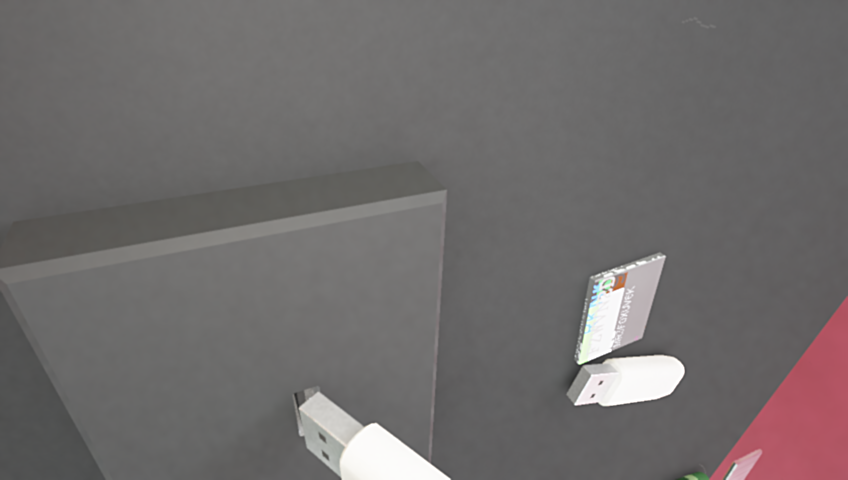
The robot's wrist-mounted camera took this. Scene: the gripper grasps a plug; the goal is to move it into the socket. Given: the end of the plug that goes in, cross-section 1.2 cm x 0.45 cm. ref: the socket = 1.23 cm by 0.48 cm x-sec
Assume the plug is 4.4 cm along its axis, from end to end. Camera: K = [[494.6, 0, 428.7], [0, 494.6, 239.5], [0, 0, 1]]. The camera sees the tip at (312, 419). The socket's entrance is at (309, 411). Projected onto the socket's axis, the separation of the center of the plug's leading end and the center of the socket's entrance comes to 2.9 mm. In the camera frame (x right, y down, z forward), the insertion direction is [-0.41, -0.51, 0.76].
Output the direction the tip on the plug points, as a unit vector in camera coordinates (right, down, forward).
[-0.79, -0.37, 0.50]
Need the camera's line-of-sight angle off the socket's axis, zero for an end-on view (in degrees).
51 degrees
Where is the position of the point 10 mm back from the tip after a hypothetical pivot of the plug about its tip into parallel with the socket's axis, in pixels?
(325, 467)
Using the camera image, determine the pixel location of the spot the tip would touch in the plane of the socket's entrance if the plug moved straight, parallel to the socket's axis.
(308, 407)
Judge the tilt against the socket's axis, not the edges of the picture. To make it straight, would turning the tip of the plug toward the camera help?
No
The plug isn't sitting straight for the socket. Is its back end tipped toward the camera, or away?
Away
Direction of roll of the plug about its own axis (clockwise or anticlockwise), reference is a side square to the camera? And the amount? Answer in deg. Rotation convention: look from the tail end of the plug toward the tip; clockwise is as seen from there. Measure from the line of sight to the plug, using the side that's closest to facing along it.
Clockwise, 21 degrees
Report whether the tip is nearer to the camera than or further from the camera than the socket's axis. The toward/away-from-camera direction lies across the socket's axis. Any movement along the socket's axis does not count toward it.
Nearer
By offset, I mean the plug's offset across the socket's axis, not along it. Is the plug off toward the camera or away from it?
toward
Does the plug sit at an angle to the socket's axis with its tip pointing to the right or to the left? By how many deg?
Left, 28 degrees
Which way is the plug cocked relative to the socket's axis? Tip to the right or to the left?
Left
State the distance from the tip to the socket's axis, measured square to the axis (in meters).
0.0012 m
